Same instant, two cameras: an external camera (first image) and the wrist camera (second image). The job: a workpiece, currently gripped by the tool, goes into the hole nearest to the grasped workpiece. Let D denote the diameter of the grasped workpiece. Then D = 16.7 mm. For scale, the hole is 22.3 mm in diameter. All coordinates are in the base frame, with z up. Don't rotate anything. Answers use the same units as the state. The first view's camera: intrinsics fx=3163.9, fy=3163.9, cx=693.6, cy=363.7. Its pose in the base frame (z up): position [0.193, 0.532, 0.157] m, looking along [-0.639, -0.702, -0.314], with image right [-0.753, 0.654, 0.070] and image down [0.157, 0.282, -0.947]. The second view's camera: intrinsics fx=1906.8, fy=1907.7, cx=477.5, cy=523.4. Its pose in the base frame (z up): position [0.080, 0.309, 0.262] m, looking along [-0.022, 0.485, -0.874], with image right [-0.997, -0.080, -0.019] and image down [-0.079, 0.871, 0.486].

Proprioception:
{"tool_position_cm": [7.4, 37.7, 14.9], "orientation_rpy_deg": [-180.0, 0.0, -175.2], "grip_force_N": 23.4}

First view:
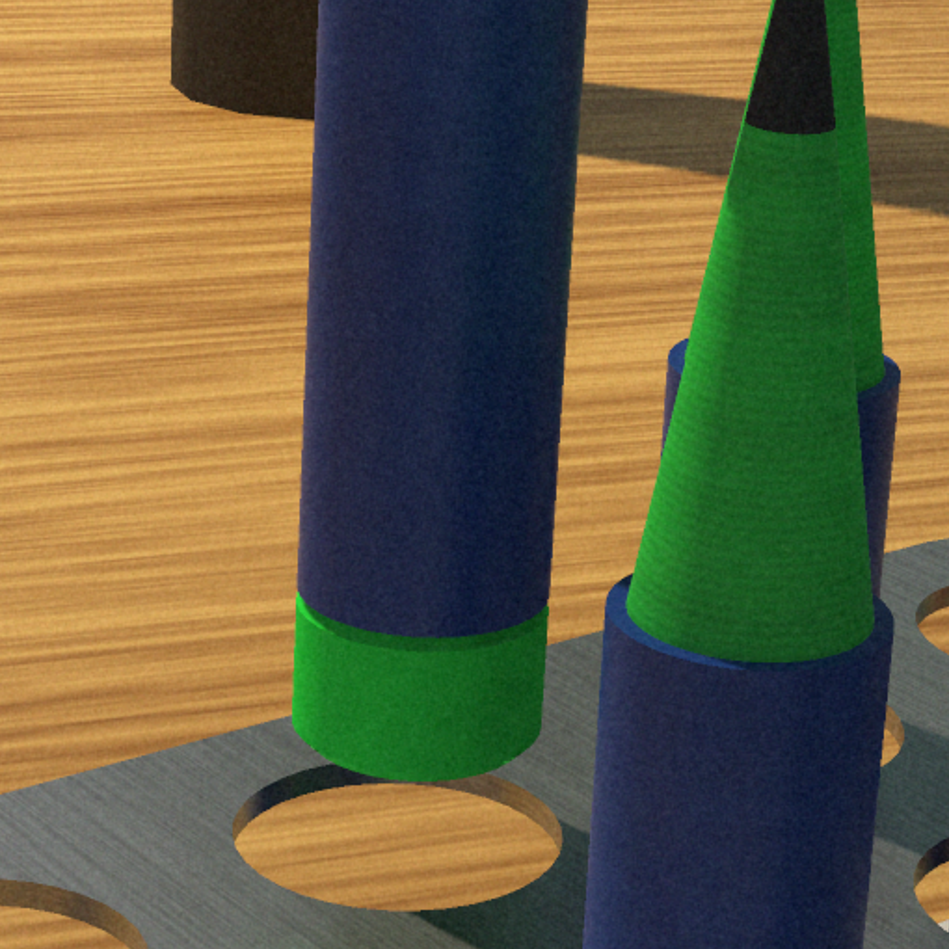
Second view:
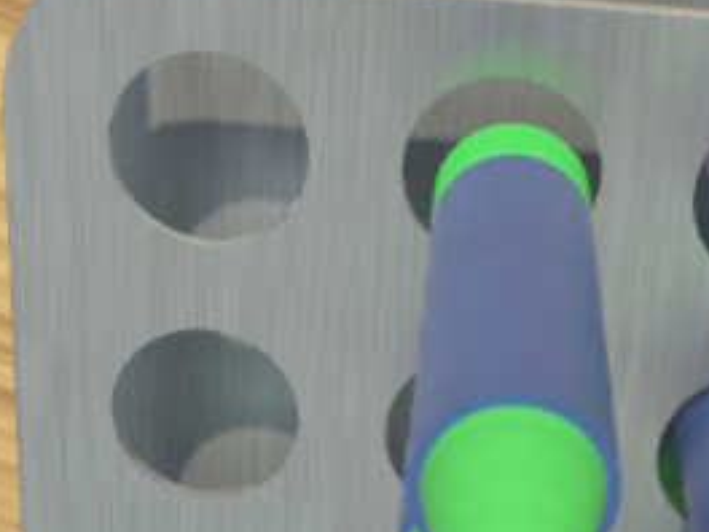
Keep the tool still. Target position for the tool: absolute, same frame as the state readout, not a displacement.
[7.4, 37.7, 14.9]
